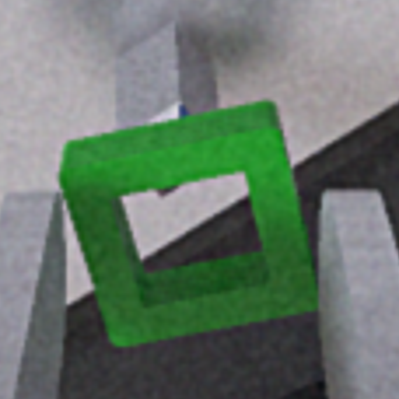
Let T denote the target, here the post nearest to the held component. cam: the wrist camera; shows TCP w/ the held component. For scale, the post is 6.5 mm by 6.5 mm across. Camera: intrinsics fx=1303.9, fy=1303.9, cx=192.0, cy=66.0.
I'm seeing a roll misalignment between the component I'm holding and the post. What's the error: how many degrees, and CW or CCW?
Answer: 22° CW
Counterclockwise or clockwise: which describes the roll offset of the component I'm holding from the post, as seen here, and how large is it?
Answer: Clockwise, 22°.
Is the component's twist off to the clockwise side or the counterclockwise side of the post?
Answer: clockwise
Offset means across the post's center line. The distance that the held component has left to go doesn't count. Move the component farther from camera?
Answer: No
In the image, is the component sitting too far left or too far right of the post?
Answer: Right
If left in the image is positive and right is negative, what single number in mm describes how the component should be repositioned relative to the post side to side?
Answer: +1.4 mm
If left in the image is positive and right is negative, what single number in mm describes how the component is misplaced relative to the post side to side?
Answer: -1.4 mm
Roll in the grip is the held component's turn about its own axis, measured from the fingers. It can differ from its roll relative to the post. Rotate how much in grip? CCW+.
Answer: -13°
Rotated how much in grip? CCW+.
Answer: +13°
